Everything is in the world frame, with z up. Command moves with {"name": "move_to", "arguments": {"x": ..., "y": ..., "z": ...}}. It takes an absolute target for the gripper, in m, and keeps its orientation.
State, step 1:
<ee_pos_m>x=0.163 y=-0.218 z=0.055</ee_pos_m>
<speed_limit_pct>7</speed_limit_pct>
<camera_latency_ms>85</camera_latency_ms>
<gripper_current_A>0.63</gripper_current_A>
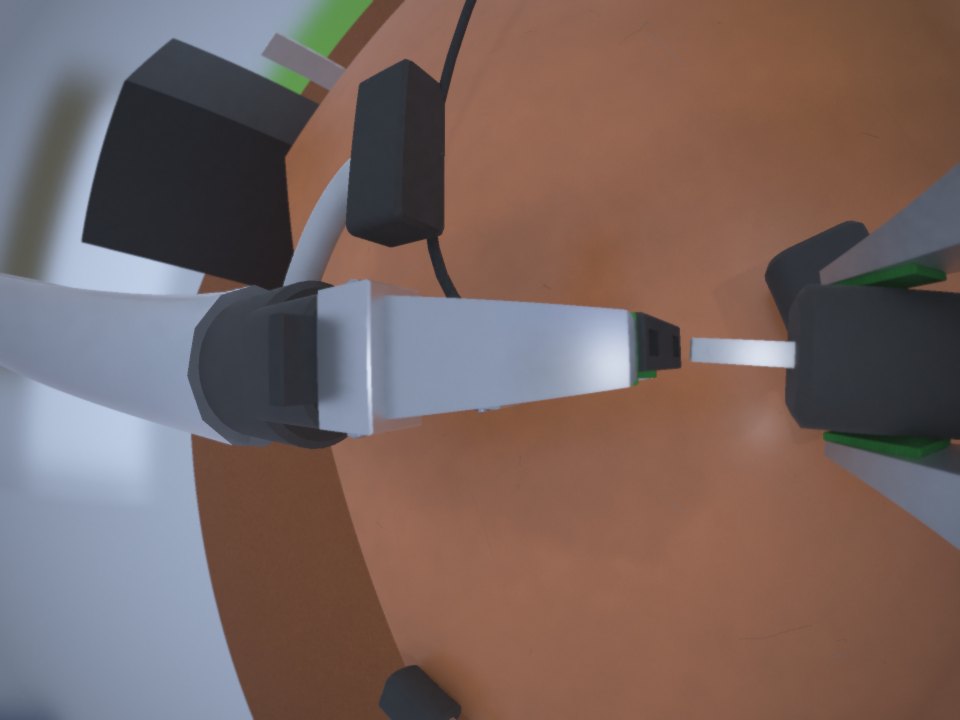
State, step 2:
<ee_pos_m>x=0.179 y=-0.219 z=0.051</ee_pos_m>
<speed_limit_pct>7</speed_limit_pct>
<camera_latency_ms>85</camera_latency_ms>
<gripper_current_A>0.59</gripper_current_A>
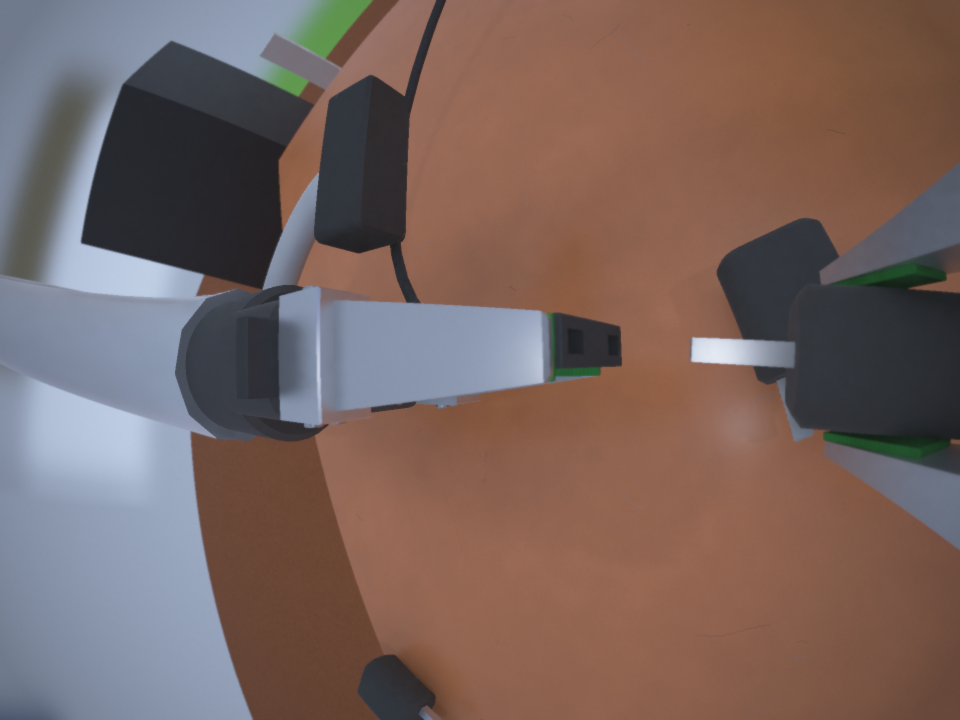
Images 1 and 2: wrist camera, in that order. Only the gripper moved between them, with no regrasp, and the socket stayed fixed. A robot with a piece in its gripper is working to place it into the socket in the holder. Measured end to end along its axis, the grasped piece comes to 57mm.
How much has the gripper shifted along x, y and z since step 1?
x=0.016 y=-0.001 z=-0.004
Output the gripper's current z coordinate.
0.051
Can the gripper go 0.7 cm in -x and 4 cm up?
{"name": "move_to", "arguments": {"x": 0.172, "y": -0.219, "z": 0.091}}
